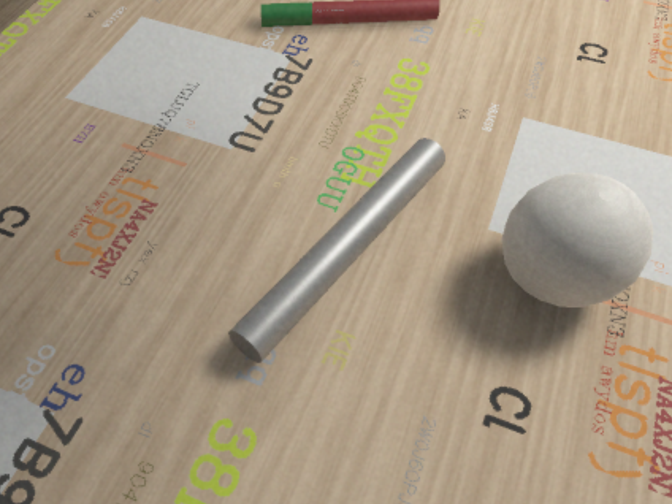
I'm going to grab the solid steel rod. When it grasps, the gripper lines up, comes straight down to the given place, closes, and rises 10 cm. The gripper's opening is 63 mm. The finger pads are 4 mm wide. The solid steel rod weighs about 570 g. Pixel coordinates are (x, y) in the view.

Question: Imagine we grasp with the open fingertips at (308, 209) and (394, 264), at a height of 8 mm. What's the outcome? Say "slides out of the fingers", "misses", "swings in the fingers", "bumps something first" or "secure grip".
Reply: secure grip
